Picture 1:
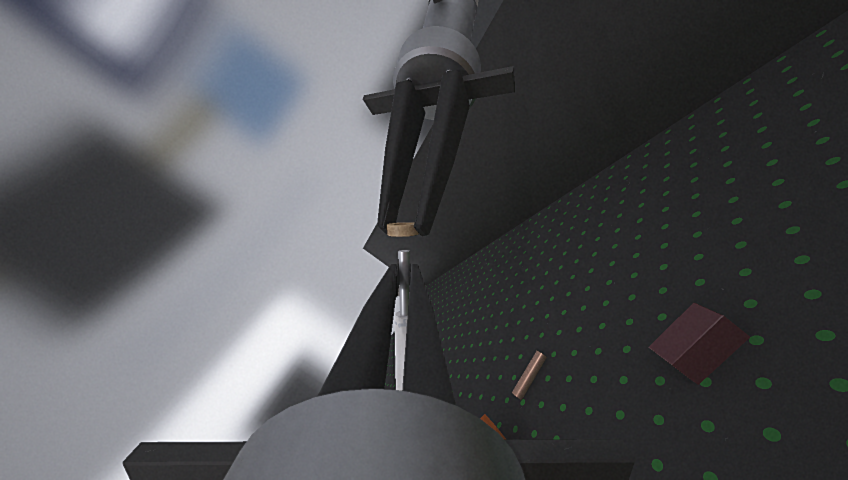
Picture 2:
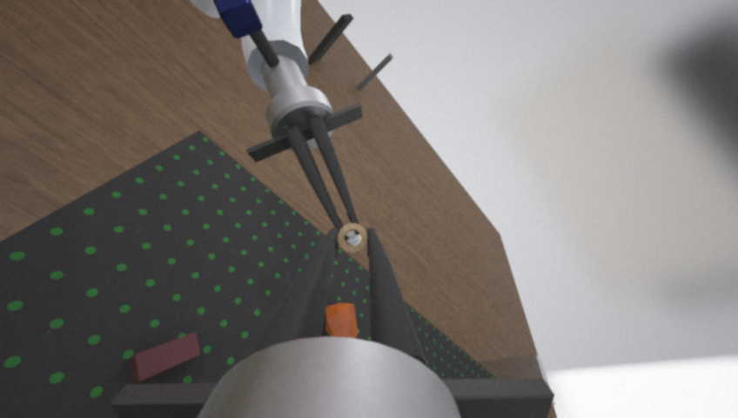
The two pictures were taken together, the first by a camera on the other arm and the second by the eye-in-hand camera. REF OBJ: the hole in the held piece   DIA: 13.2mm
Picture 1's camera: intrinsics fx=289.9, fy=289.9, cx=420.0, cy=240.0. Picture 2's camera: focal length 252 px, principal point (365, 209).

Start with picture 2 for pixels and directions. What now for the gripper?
Tilt the held piece's rear end 2.3° toward the bottom of the picture, pivoting on its leading end. Shift the held piece 3.1 mm left and 6.0 mm toward the top of the picture. Then slide it straight on.
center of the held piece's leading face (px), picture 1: (403, 234)
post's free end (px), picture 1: (404, 250)
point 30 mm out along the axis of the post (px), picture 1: (403, 205)
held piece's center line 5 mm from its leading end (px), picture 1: (403, 227)
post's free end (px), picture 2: (349, 232)
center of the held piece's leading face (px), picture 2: (352, 238)
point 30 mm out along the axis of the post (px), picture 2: (347, 228)
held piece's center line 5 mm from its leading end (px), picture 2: (352, 237)
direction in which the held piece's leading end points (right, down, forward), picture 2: [0.00, 0.23, 0.97]
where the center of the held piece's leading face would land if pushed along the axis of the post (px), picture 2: (353, 239)
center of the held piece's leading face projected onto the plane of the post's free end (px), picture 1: (404, 249)
